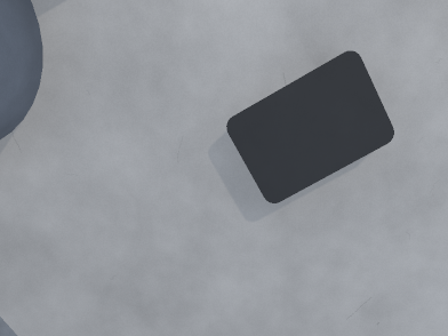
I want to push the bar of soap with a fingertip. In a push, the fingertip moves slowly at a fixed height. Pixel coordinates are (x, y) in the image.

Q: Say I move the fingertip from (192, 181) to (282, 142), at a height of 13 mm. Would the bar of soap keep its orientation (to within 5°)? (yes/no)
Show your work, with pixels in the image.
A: In the image, it goes mostly right.
The center of mass is at (310, 131).
The push's line passes through the center of mass.
Pushing right, through the center of mass, slides it with almost no turn.
Answer: yes
